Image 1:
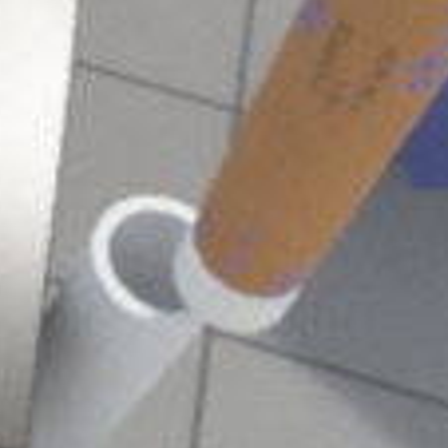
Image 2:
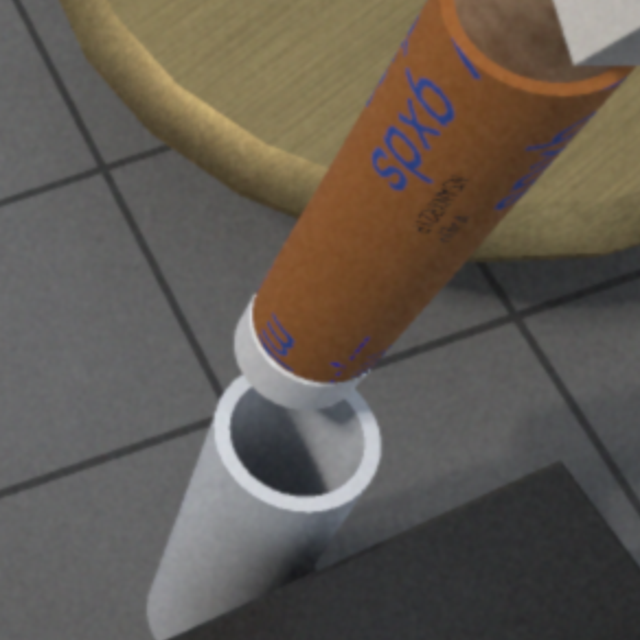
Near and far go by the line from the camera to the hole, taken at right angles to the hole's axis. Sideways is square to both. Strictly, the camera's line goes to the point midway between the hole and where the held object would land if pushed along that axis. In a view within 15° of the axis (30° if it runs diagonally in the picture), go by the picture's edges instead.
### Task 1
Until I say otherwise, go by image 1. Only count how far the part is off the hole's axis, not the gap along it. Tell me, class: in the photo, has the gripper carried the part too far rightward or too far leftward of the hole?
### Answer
It has carried it too far rightward.
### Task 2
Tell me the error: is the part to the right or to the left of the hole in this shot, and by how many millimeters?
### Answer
To the right, 6.9 millimeters
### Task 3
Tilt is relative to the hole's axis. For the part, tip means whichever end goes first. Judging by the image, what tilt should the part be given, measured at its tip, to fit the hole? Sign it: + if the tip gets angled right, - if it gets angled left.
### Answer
-5°
